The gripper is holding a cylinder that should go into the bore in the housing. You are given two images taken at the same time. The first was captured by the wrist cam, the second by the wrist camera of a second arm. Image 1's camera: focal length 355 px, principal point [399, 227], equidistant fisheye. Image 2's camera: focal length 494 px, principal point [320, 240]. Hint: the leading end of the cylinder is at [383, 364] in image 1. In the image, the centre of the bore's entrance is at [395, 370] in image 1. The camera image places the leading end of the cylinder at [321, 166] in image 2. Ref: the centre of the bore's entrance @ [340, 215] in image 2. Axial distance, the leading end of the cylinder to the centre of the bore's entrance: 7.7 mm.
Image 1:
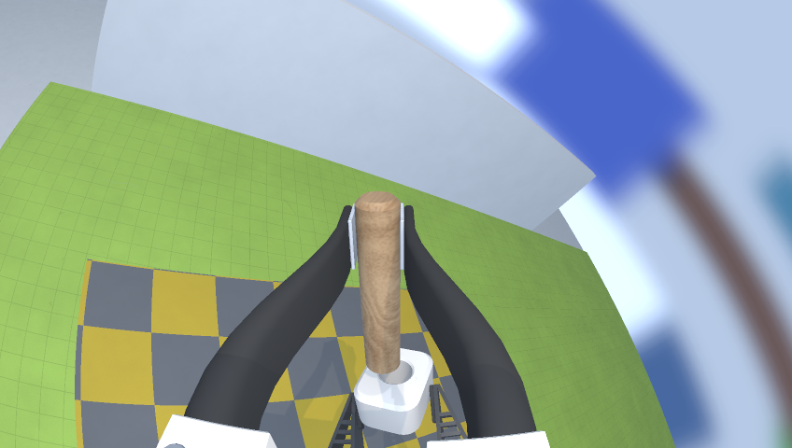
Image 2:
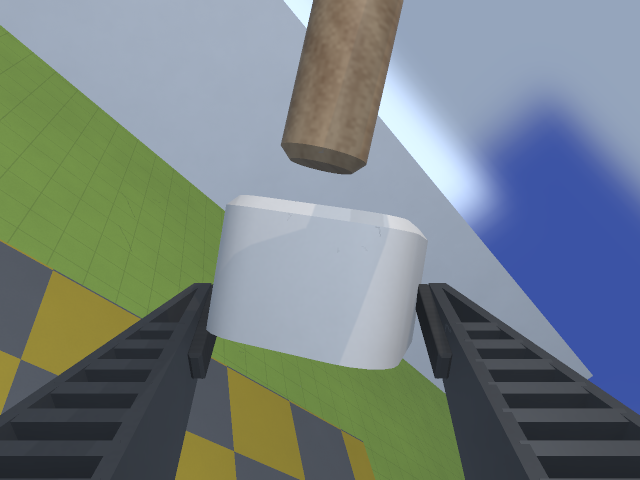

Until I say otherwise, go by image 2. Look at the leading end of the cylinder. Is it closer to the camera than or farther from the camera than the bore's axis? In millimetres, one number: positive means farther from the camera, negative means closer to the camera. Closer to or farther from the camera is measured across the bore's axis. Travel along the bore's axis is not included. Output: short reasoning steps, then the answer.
Image 2: leading end at [321, 166], bore at [340, 215]
Image 1: leading end at [383, 364], bore at [395, 370]
Let g be the gap along the axis, d the offset away from image 2's camera, and s the offset to the right in image 2
s ≈ -4.7 mm
In image 2 it looks 7.9 mm out along the axis: 1.0 g - 0.06 d = 7.9
In image 1 it looks 3.3 mm out along the axis: 0.68 g + 0.73 d - 0.1 s = 3.3
Solving: g = 7.7 mm, d = -3.3 mm
Answer: -3.3
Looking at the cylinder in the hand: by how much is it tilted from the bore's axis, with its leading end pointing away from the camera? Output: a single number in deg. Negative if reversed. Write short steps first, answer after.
Leading end at [321, 166]
20 mm back along its center line: [346, 53]
If it were straight, that would be at [339, 52]
The difference has a component of 0.5 px closer to the camera
At about 2.22 px/mm, that's 0.5 / 2.22 = 0.2 mm
Its back end leans asin(0.2 / 20) = 1° that way, so its leading end points farther from the camera
Answer: 1
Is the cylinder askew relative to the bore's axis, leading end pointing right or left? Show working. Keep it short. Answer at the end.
Leading end at [321, 166]
20 mm back along its center line: [346, 53]
If it were straight, that would be at [339, 52]
The difference has a component of 7.4 px right
At about 5.79 px/mm, that's 7.4 / 5.79 = 1.3 mm
Its back end leans asin(1.3 / 20) = 4° that way, so its leading end points left
Answer: Left
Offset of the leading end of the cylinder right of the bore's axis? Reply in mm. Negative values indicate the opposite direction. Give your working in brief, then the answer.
Leading end at [321, 166], bore at [340, 215]
Gap along the axis ≈ 7.7 mm
Pushed straight in, it lands at [314, 210]
Its miss has a component of 26.8 px left
Scale that way ≈ 5.67 px/mm
Offset = 26.8 / 5.67 = 4.7 mm
Answer: -4.7
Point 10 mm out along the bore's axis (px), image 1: [393, 355]
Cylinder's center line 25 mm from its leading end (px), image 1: [381, 322]
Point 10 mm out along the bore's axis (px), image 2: [349, 160]
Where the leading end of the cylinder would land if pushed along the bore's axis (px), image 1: [384, 375]
